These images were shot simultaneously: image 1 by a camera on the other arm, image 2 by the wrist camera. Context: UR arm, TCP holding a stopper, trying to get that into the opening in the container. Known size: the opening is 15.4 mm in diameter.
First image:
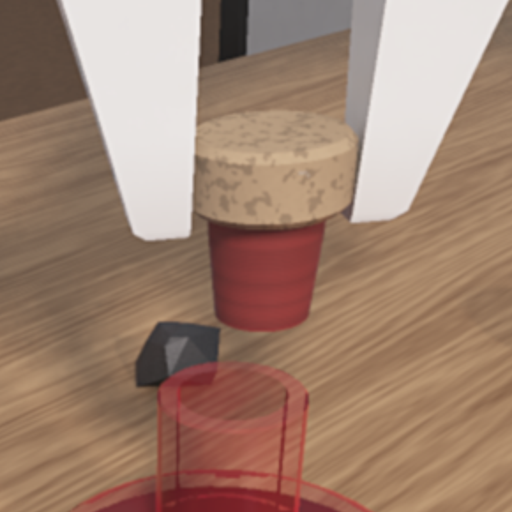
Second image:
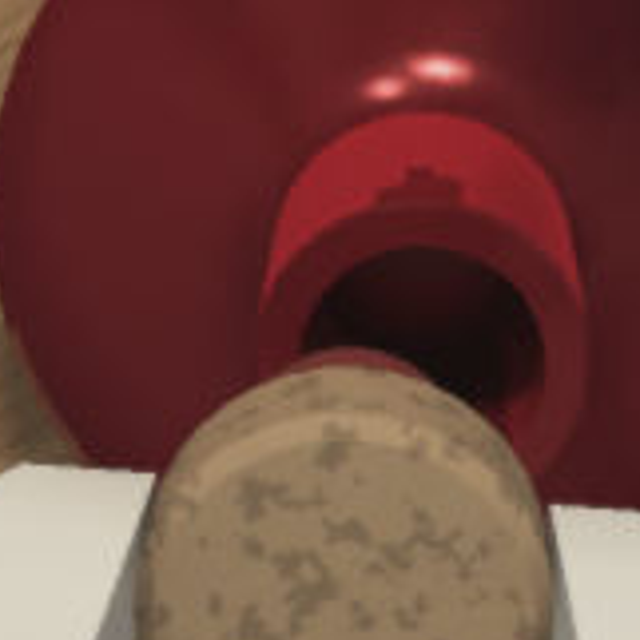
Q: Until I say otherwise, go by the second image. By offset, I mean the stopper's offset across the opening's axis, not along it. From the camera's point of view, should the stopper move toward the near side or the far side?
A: Toward the near side.
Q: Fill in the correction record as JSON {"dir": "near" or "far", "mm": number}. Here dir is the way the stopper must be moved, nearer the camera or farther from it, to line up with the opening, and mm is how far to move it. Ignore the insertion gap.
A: {"dir": "near", "mm": 2}
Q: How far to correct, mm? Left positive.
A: -4 mm
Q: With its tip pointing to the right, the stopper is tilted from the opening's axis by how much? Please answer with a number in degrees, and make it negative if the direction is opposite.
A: -1
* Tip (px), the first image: [261, 312]
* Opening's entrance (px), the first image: [232, 393]
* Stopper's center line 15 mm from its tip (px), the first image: [267, 200]
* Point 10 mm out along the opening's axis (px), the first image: [235, 326]
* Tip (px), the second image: [351, 452]
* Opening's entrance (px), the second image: [421, 366]
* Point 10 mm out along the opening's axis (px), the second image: [421, 422]
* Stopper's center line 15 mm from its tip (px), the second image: [346, 555]
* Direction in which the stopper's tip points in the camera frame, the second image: [0.00, -0.18, 0.98]
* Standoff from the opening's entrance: 11 mm
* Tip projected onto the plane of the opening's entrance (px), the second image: [356, 389]
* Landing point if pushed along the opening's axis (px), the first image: [256, 385]
